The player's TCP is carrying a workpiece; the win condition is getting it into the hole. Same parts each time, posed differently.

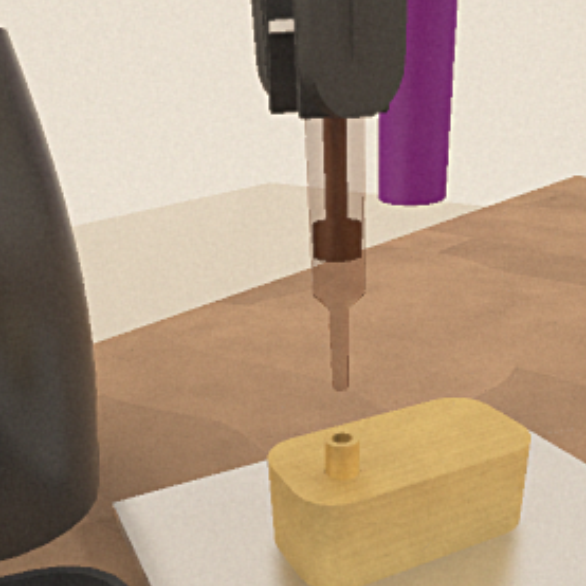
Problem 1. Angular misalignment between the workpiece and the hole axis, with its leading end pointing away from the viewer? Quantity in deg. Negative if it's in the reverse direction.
0

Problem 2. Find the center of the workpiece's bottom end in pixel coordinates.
[340, 387]

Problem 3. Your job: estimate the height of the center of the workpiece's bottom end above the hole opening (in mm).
12 mm

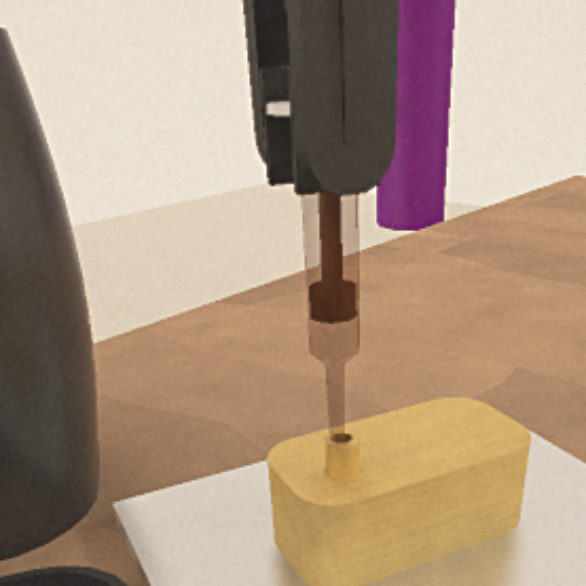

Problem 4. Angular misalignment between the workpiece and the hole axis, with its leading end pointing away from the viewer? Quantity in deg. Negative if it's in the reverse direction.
-1

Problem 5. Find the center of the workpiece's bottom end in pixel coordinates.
[337, 437]

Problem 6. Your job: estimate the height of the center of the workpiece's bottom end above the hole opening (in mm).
0 mm

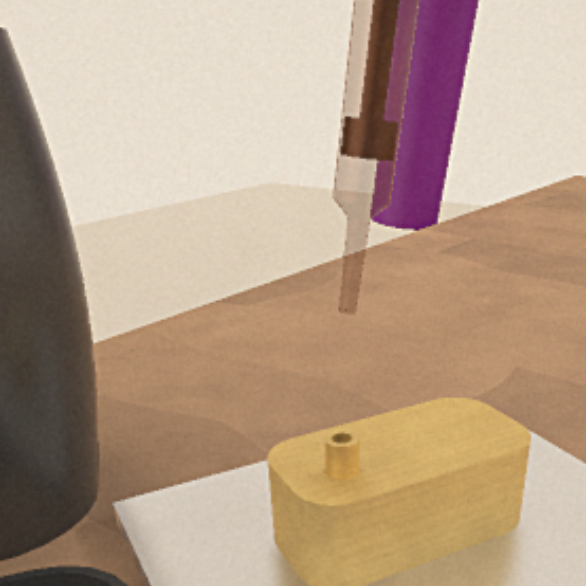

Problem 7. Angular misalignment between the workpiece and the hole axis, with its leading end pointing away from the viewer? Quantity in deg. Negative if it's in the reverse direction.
-4

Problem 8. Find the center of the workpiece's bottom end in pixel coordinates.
[347, 311]

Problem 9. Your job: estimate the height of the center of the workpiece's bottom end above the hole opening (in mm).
30 mm

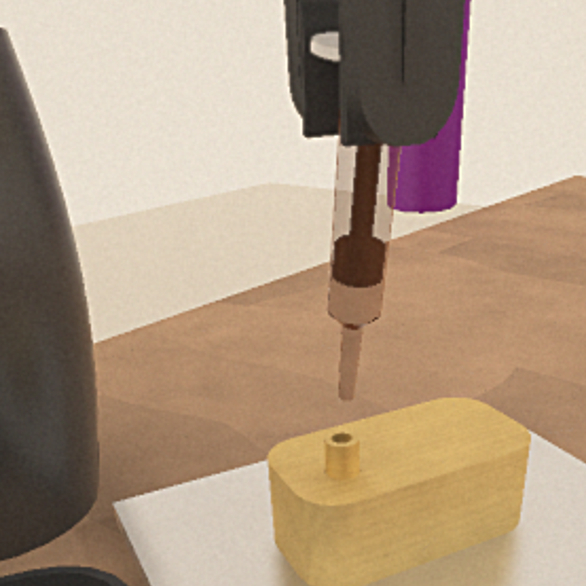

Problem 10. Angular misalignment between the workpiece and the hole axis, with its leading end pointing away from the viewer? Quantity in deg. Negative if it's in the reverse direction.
11

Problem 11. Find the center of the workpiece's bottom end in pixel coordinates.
[346, 396]

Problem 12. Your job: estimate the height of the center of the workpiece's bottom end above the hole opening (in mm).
10 mm
